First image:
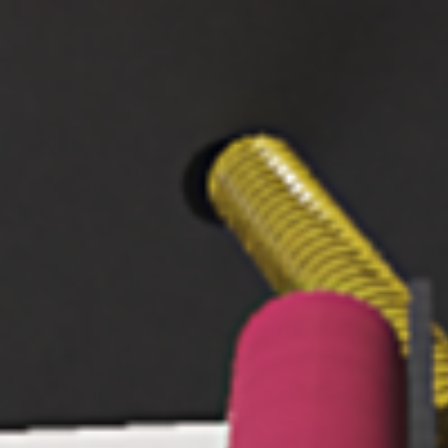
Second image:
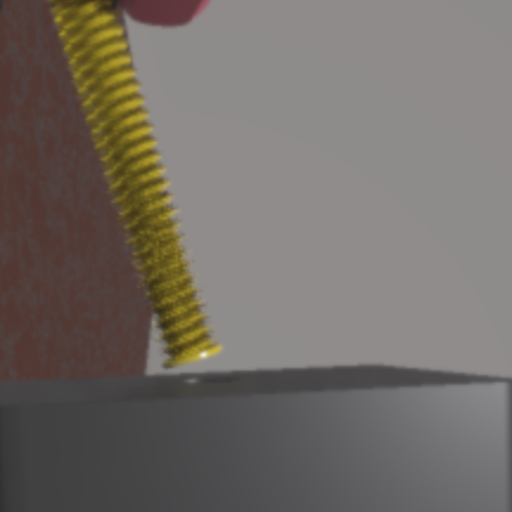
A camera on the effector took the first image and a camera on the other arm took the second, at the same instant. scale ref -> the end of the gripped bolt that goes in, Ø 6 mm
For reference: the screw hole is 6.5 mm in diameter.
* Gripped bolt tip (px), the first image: (254, 178)
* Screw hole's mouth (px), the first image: (233, 184)
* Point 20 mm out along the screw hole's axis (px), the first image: (253, 340)
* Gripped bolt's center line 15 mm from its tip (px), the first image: (340, 289)
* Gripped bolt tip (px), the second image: (192, 360)
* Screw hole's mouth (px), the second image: (204, 380)
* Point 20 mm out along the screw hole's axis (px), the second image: (196, 162)
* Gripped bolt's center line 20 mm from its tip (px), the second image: (127, 148)
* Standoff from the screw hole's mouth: 2.0 mm
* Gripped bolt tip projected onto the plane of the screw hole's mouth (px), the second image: (193, 381)
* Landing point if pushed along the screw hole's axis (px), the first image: (252, 165)

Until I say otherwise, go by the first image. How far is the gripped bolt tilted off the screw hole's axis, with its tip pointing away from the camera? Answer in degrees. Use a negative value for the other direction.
-3

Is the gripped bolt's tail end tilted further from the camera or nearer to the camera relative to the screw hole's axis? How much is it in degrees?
Further, 3 degrees

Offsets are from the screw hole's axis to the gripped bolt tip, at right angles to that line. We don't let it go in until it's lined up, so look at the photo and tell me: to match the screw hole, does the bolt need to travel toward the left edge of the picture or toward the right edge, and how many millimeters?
Toward the left edge, 1.3 mm

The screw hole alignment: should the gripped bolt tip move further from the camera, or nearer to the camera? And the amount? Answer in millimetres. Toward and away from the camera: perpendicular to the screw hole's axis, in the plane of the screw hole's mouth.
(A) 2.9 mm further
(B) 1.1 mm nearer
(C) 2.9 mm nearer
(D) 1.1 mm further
D

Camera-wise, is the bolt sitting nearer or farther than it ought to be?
nearer
